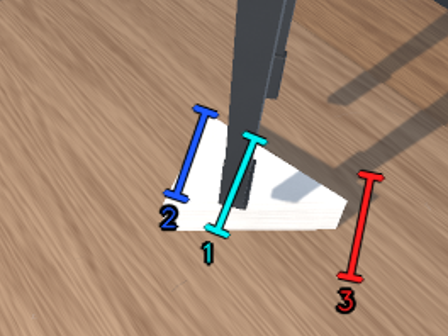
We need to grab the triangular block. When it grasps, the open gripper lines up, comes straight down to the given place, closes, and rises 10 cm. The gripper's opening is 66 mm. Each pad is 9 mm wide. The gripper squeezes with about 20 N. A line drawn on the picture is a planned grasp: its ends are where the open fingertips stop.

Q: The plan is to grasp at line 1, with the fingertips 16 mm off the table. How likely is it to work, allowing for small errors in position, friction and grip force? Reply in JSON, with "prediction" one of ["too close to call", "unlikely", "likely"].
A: {"prediction": "likely"}
